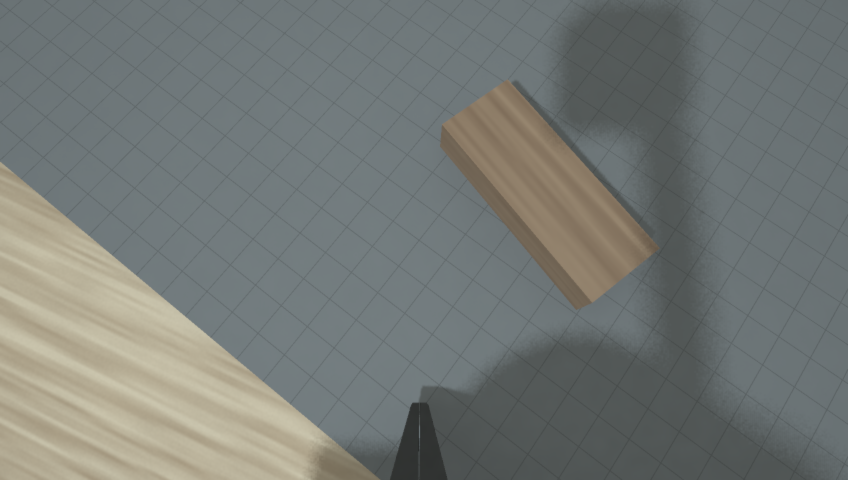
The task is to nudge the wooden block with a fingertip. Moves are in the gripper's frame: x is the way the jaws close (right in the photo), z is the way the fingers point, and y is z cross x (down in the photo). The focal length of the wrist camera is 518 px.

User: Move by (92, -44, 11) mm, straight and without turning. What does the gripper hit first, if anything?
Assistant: Nothing
